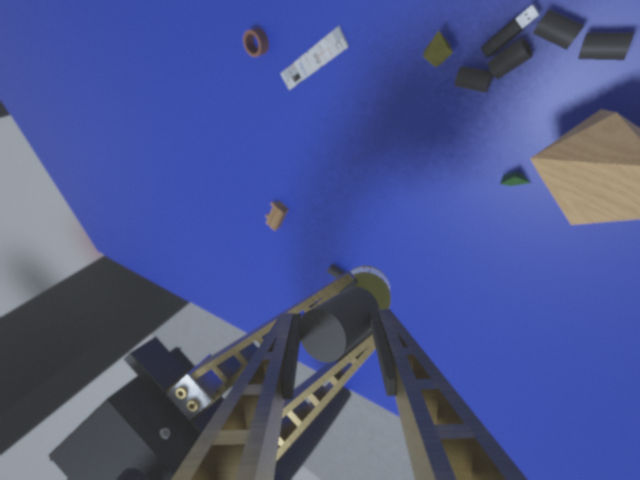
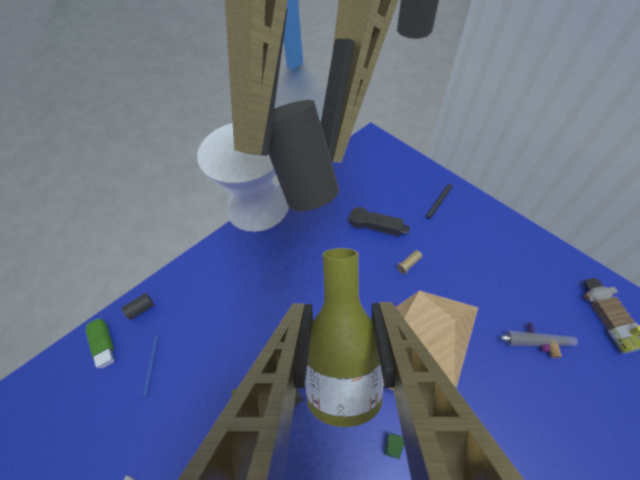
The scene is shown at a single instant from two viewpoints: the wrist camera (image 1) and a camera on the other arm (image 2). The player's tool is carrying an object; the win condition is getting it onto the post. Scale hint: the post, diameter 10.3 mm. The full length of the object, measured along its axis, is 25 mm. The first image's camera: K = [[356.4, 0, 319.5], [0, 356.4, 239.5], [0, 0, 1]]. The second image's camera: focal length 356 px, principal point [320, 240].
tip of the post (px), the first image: [361, 320]
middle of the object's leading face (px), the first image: [358, 308]
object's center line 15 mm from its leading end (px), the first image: [338, 323]
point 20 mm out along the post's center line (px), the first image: [358, 341]
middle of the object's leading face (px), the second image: [313, 197]
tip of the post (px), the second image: [340, 253]
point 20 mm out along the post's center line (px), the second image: [338, 182]
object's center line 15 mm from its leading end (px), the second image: [297, 148]
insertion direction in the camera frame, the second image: [0.04, 0.96, 0.28]
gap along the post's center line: 15.3 mm
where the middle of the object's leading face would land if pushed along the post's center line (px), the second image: [315, 247]
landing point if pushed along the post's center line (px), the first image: [360, 296]
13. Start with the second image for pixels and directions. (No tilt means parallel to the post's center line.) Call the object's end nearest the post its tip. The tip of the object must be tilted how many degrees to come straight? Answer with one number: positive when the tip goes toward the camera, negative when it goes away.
+17°
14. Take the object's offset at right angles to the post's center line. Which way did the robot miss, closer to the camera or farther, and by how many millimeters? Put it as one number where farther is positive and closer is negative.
+6.5 mm
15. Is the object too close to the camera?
No.
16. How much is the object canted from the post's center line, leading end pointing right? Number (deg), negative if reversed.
14
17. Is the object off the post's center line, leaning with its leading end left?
no
